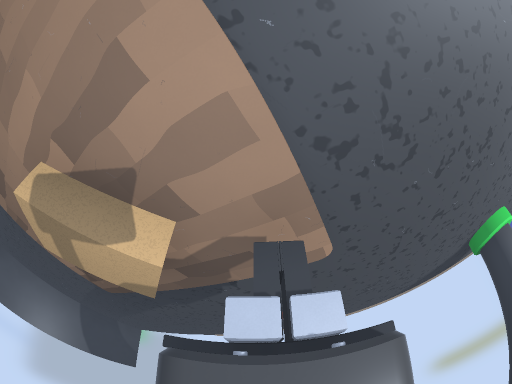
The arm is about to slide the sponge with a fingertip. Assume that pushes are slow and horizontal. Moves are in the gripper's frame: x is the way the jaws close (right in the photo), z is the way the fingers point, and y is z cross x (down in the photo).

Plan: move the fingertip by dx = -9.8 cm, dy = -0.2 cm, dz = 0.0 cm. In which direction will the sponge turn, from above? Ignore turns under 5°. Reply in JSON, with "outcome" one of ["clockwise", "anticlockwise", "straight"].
{"outcome": "straight"}

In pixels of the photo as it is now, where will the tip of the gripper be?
(120, 242)

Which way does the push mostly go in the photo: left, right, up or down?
left

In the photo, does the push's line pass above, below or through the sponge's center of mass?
Through it

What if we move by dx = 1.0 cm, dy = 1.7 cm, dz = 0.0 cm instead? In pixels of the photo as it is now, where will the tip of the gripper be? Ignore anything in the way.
(292, 263)
